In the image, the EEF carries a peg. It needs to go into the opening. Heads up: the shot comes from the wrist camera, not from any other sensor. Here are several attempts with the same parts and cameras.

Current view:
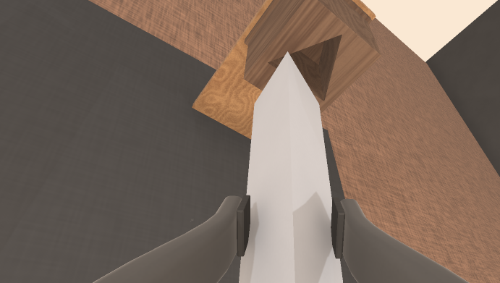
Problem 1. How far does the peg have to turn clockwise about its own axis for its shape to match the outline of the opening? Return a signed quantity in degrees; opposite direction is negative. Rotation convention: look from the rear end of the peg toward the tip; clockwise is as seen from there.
37
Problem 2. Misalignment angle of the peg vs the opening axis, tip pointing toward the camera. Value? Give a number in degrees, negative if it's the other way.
0
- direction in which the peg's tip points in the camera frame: [-0.03, -0.73, 0.68]

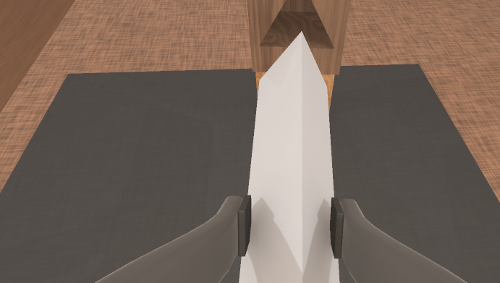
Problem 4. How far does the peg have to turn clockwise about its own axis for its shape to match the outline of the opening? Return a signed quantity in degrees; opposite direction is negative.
-5
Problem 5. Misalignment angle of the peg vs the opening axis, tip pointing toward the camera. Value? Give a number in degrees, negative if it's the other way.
6
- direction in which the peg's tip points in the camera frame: [0.01, -0.83, 0.56]

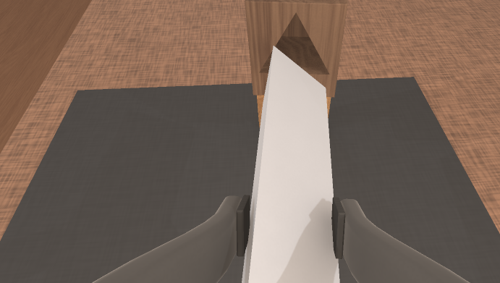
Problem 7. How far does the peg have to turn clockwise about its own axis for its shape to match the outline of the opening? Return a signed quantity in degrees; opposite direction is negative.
19
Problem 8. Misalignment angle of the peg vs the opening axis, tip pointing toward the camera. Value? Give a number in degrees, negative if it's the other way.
0
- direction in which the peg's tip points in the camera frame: [0.02, -0.77, 0.64]

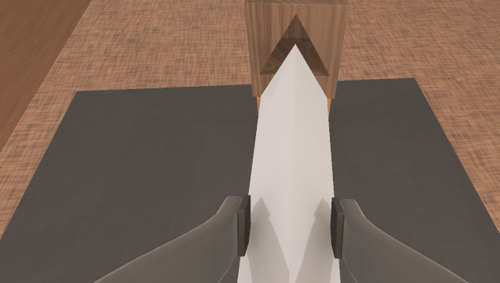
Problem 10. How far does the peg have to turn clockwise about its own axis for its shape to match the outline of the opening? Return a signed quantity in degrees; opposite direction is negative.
0
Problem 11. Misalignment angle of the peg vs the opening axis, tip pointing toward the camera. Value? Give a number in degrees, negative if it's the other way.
0
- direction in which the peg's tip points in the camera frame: [0.02, -0.77, 0.64]

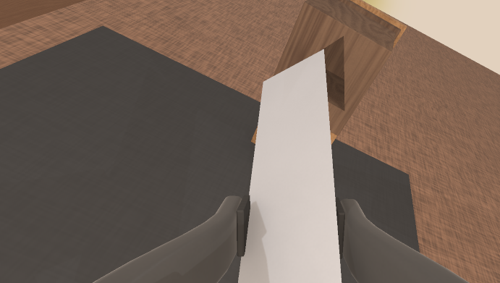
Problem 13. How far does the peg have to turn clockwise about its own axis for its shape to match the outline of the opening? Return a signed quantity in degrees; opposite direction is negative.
-6
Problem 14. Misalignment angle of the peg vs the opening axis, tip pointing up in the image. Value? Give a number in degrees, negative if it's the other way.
15
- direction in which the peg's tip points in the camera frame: [0.02, -0.77, 0.64]

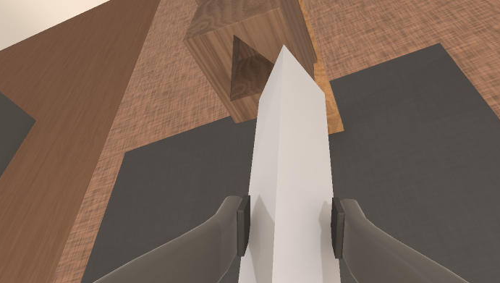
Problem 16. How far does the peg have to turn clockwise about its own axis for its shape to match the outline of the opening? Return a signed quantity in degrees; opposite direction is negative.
-12
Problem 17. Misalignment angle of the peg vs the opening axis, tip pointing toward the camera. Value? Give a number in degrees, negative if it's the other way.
0
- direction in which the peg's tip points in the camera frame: [0.01, -0.77, 0.64]

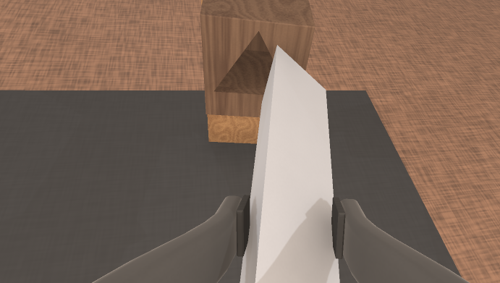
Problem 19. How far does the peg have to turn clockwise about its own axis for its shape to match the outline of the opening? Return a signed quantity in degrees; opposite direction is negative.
23
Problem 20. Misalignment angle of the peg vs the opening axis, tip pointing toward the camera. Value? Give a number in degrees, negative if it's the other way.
-1
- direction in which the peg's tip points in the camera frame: [0.02, -0.77, 0.64]

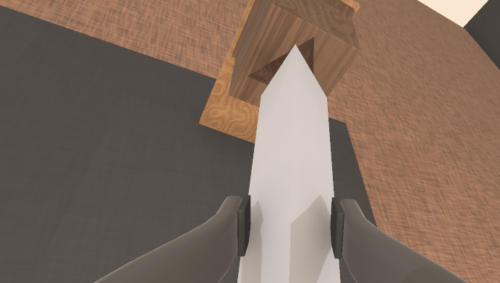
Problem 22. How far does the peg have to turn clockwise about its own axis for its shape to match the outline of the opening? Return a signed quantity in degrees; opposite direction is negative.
27
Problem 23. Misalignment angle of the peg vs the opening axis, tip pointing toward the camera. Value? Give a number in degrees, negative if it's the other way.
2
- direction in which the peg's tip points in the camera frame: [0.02, -0.77, 0.64]
